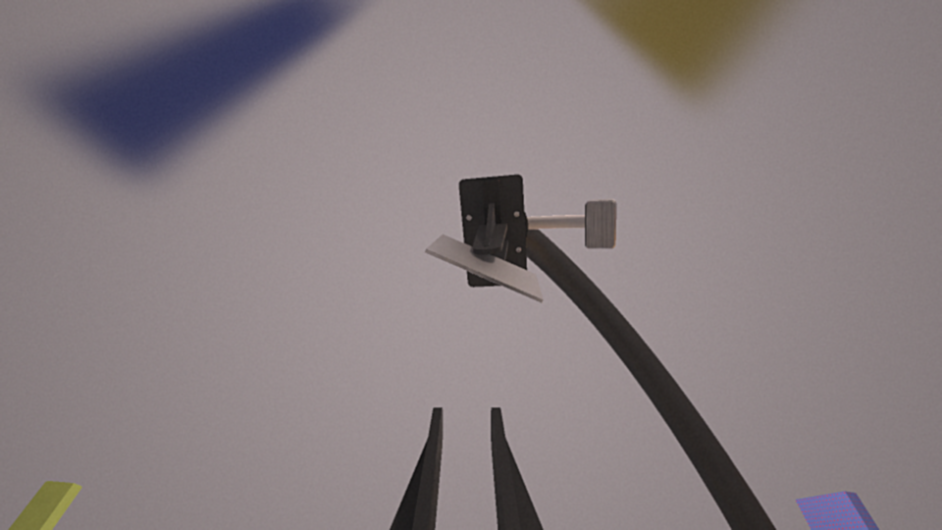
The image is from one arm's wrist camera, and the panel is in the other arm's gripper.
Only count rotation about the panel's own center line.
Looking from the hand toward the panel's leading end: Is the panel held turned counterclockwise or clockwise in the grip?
counterclockwise
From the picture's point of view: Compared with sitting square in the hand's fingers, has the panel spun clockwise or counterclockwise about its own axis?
clockwise
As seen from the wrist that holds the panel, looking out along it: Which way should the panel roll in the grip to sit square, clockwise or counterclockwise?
clockwise
